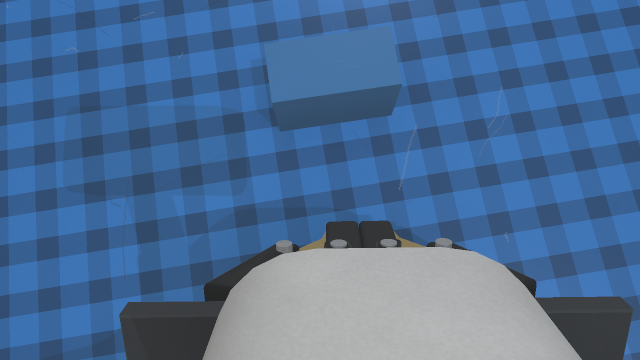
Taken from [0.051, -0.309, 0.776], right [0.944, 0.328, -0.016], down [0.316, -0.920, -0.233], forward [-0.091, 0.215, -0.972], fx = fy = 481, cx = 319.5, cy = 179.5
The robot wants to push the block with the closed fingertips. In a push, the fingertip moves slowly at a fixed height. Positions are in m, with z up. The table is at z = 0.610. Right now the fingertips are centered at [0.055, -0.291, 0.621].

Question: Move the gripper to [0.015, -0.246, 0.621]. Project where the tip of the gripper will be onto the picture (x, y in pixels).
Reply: [288, 84]

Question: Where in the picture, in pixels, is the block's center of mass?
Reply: [331, 82]

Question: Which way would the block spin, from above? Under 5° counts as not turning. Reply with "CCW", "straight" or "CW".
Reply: CW

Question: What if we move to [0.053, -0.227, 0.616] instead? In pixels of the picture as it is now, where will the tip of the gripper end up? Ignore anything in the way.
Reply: [406, 74]

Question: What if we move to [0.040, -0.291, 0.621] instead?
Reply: [312, 227]

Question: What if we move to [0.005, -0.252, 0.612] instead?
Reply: [257, 101]

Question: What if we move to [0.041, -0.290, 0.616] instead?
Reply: [317, 227]
